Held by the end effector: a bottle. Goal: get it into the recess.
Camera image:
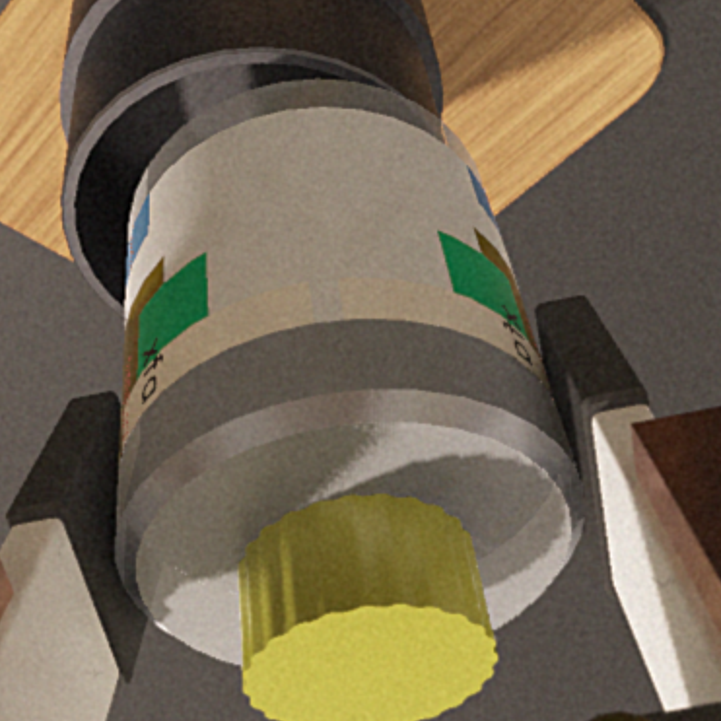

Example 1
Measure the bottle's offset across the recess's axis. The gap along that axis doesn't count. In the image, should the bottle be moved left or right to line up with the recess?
Left
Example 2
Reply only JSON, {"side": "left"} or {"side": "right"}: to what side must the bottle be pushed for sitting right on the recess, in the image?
{"side": "left"}
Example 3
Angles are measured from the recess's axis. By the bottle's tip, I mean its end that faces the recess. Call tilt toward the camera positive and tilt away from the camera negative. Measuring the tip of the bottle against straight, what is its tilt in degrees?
-2°
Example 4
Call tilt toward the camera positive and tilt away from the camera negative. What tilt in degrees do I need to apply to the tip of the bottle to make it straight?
+2°
